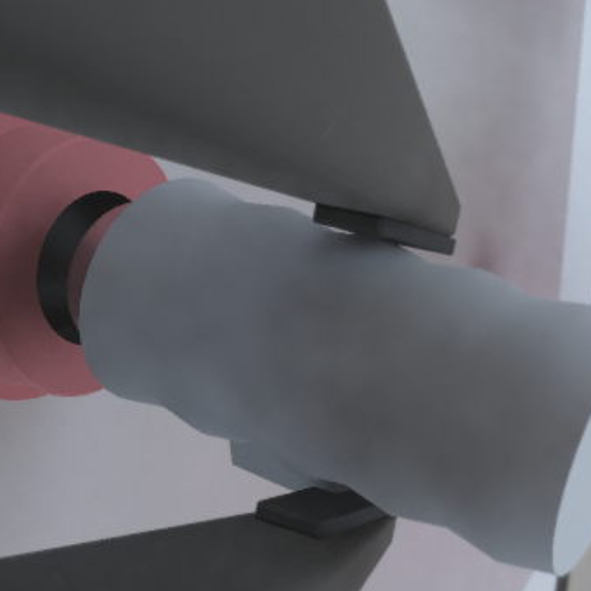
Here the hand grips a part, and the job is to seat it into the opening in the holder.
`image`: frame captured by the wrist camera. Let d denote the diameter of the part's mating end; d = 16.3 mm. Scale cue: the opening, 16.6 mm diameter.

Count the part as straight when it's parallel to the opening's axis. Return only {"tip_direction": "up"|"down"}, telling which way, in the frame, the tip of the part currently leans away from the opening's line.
{"tip_direction": "up"}

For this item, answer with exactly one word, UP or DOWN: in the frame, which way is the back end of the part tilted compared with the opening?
DOWN

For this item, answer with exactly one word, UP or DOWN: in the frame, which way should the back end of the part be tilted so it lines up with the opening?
UP

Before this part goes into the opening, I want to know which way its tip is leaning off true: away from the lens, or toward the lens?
Away from the lens

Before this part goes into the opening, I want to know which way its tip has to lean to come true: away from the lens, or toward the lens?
Toward the lens

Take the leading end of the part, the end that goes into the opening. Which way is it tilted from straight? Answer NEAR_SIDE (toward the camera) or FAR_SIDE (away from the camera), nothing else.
FAR_SIDE
